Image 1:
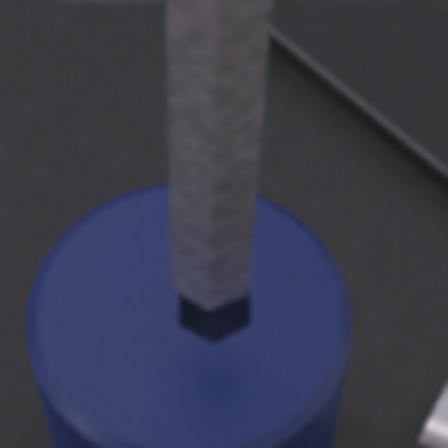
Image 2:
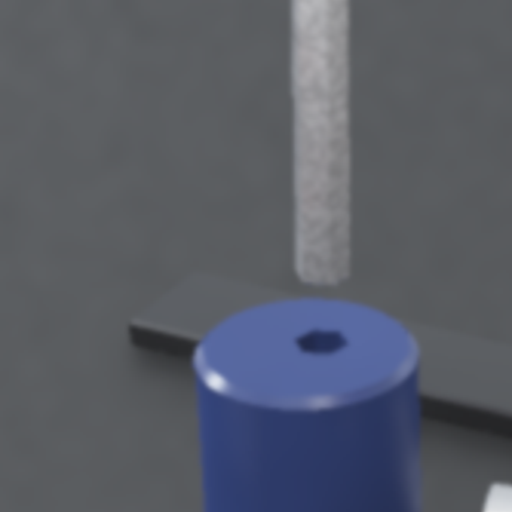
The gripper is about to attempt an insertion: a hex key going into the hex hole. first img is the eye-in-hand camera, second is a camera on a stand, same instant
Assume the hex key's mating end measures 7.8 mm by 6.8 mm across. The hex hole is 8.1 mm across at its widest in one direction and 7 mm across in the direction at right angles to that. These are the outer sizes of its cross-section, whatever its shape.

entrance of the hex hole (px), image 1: [214, 307]
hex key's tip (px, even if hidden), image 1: [211, 273]
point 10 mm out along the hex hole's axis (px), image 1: [214, 258]
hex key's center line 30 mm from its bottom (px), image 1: [217, 90]
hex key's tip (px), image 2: [322, 274]
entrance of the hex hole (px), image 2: [321, 342]
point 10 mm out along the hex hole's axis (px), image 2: [319, 280]
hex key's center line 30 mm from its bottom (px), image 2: [320, 81]
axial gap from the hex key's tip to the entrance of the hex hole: 12.2 mm
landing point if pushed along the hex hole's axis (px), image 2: [325, 351]
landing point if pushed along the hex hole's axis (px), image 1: [211, 332]

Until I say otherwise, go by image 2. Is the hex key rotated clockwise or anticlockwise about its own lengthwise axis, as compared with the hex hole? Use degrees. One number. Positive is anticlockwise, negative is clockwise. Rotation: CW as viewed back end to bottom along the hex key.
-4

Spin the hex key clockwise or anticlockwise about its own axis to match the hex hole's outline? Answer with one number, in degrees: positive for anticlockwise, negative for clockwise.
4

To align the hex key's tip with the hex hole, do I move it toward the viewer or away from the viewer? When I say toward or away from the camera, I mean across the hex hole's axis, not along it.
away

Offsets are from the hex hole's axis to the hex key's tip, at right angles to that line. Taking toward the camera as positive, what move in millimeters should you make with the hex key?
-2.8 mm

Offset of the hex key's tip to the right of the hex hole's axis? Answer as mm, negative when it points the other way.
0.6

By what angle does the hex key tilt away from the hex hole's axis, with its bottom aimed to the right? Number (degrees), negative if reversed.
-1

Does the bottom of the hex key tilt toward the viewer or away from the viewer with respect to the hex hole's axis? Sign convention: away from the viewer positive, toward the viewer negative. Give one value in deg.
1

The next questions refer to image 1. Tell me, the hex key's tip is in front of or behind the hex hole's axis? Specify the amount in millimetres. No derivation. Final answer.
in front, 2.8 mm
